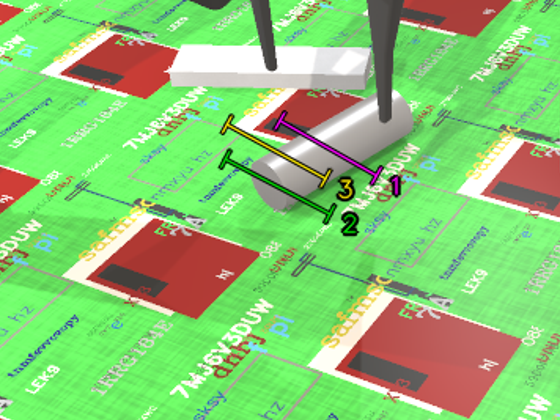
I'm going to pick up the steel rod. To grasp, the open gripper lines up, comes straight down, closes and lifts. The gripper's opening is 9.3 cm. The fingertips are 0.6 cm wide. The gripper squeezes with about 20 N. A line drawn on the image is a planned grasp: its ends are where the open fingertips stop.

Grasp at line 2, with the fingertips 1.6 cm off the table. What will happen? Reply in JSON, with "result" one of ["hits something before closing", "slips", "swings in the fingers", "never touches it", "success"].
{"result": "swings in the fingers"}
